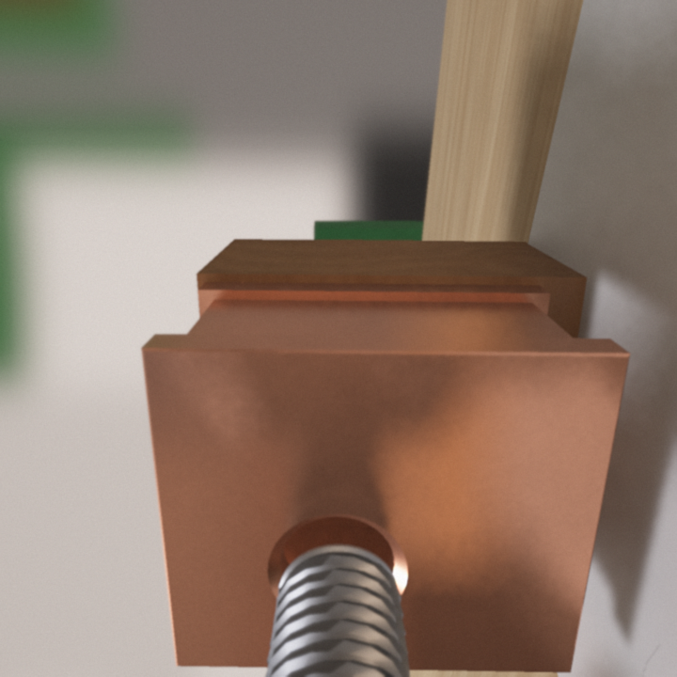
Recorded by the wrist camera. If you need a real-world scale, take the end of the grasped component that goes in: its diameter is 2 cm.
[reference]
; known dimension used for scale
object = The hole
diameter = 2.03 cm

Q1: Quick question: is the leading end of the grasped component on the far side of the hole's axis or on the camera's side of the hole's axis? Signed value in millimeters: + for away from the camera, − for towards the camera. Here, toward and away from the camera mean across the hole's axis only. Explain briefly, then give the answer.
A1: Tip at [338, 590], hole at [337, 573]
Gap along the axis ≈ 6.5 mm
Pushed straight in, it lands at [339, 563]
Its miss has a component of 9.8 px towards the camera
Scale that way ≈ 4.7 px/mm
Offset = 9.8 / 4.7 = 2.1 mm
Final answer: -2.1
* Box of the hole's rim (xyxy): [279, 524, 395, 618]
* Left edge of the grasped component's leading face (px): [283, 589]
